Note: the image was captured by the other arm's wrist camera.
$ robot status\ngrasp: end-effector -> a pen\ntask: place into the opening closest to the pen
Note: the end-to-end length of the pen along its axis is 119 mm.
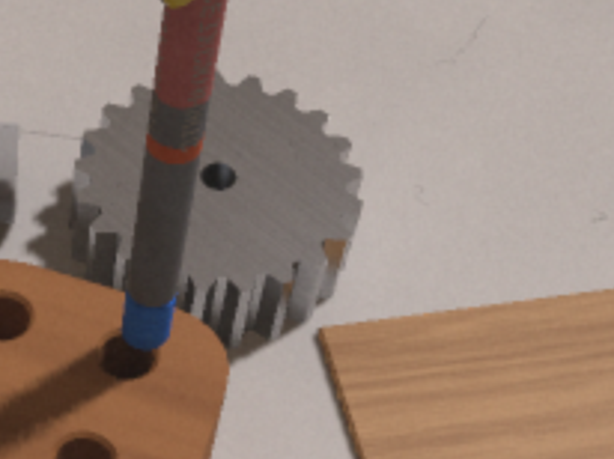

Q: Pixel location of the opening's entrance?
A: (127, 353)

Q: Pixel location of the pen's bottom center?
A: (145, 333)

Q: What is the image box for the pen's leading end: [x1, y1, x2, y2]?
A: [127, 319, 162, 348]

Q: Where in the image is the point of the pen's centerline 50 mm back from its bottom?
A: (179, 106)

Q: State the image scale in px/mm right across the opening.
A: 6.5

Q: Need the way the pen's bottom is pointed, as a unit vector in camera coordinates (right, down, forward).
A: [0.00, 0.52, 0.85]

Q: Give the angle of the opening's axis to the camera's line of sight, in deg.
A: 36°

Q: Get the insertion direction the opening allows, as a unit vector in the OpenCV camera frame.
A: [0.00, 0.52, 0.85]

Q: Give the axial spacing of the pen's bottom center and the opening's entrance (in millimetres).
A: 3.1 mm

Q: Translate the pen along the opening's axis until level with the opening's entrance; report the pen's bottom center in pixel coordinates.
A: (143, 345)

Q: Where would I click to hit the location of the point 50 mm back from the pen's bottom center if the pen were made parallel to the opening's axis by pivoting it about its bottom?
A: (179, 106)

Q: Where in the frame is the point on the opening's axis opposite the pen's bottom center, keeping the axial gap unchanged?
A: (128, 342)

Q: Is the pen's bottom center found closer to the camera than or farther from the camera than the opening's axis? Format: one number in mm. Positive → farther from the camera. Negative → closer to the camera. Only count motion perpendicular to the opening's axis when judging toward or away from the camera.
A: 2.0

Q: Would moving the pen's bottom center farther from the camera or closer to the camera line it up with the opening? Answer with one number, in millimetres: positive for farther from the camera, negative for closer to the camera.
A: -2.0

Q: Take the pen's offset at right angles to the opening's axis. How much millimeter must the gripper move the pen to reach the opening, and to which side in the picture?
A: 2.3 mm to the left

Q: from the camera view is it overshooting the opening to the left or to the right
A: to the right

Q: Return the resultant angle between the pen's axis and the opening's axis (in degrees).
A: 0°
